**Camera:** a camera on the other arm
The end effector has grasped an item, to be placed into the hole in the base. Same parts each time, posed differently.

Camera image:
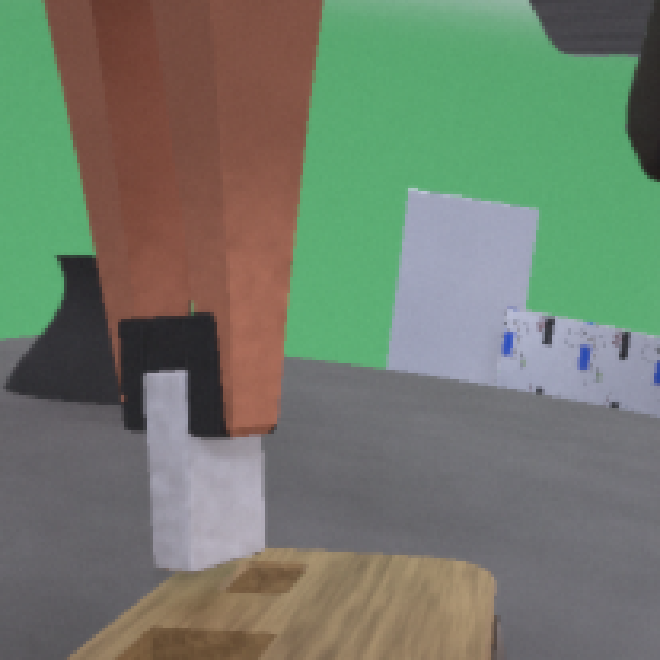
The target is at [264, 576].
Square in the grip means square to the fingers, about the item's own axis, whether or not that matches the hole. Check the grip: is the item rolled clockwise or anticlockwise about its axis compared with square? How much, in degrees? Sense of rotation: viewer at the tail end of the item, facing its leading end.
16° anticlockwise
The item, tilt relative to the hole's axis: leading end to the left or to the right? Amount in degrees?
2° right
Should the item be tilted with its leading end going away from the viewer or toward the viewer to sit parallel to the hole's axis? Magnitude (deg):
0°
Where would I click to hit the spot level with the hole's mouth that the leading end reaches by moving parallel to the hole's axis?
[211, 582]

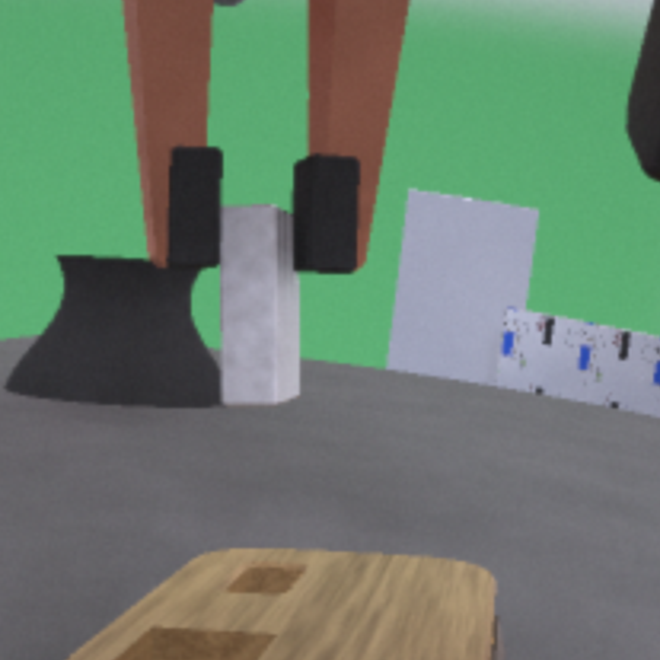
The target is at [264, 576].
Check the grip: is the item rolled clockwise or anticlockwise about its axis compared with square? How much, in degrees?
27° clockwise
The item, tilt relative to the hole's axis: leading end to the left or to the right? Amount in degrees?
0°
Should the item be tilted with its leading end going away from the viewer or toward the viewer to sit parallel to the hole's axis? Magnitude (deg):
0°
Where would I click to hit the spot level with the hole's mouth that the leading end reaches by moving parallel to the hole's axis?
[263, 577]

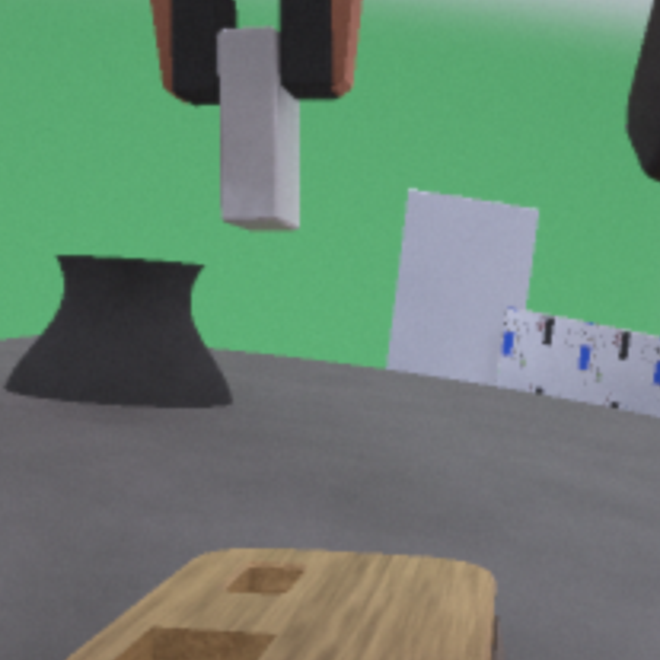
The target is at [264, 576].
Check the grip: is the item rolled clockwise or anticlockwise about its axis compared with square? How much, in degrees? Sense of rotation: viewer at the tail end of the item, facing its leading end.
0°
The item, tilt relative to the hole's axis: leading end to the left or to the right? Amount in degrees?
0°
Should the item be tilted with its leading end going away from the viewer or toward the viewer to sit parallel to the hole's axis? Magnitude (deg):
0°
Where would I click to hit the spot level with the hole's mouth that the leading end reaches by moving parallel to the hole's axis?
[264, 576]

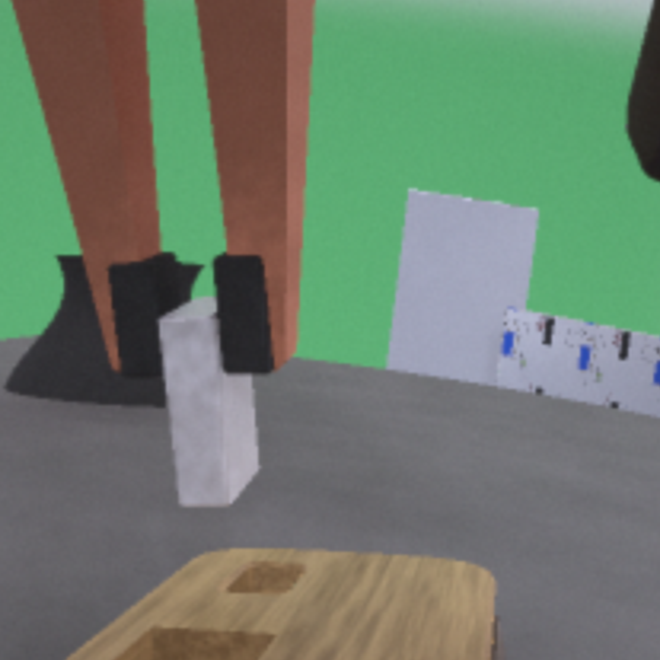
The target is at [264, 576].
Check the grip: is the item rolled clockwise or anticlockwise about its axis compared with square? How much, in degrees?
0°
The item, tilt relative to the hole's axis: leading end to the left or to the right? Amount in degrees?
4° right
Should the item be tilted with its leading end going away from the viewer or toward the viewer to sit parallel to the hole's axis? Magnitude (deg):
10° toward
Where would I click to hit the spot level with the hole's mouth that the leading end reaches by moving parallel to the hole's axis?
[222, 571]

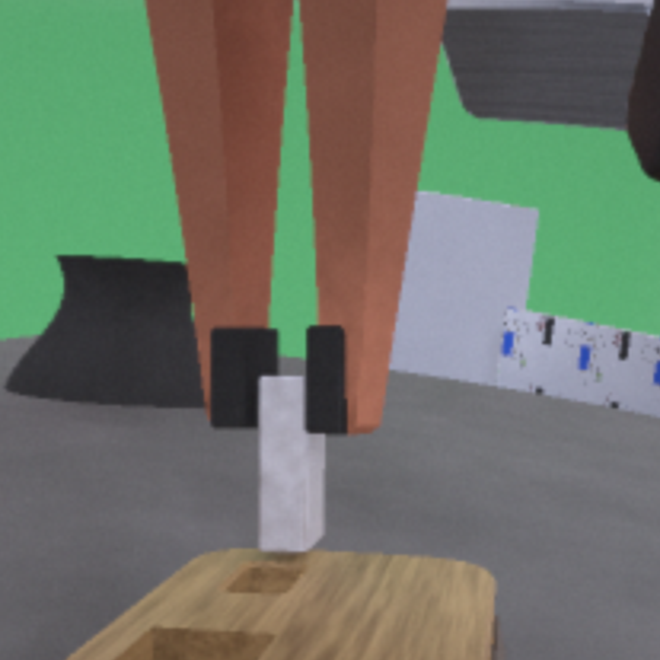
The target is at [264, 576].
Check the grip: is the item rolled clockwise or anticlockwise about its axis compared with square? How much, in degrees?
24° anticlockwise
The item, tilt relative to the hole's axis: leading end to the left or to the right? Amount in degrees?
1° left
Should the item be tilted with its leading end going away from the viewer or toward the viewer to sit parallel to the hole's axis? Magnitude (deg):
2° away
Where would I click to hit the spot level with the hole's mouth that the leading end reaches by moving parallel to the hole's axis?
[291, 551]

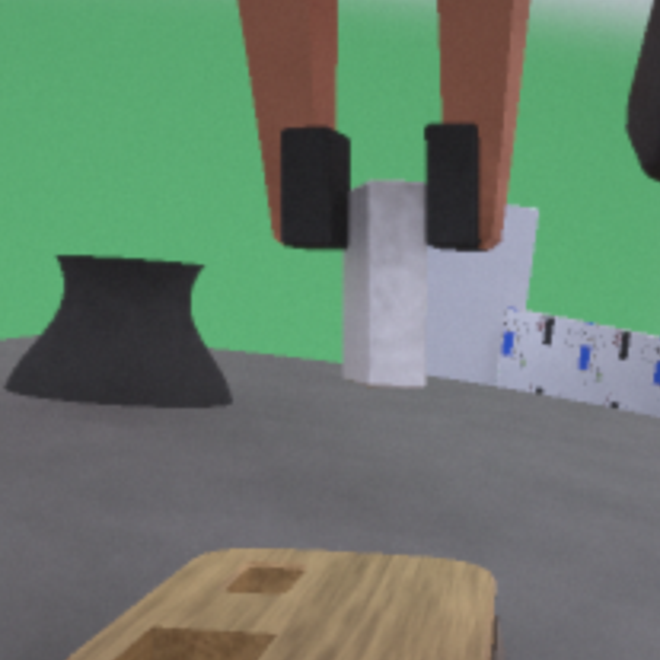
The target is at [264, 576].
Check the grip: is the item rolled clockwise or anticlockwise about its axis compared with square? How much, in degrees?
30° anticlockwise
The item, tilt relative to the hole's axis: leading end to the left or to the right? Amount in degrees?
0°
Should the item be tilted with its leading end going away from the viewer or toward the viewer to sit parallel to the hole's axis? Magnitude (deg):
0°
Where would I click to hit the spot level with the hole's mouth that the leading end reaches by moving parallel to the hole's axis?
[377, 586]

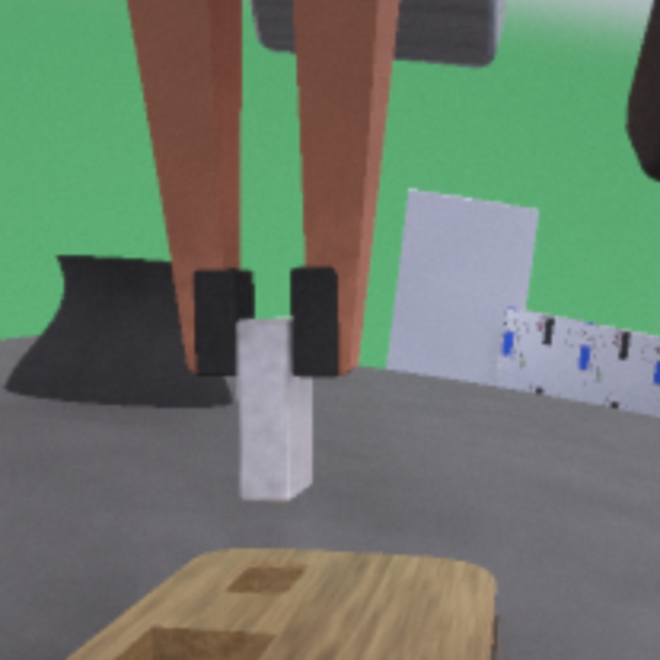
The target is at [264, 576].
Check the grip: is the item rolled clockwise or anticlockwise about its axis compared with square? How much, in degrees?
0°
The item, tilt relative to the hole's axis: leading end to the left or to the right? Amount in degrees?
1° right
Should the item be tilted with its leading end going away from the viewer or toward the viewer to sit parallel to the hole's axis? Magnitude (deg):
1° toward
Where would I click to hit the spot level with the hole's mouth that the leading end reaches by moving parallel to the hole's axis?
[277, 555]

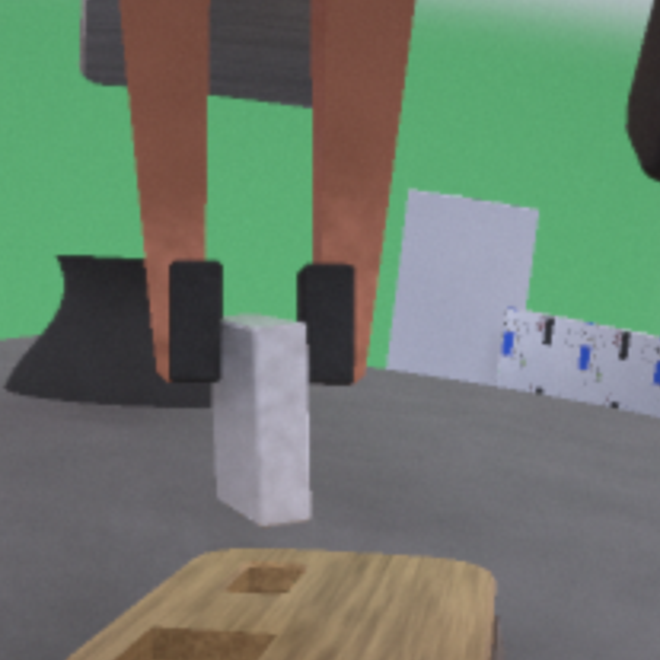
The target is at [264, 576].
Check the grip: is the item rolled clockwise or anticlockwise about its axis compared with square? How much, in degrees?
20° anticlockwise
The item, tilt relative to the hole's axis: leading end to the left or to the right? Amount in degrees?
2° right
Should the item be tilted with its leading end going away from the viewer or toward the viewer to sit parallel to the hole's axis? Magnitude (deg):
6° toward
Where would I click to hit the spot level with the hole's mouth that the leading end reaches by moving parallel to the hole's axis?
[262, 579]
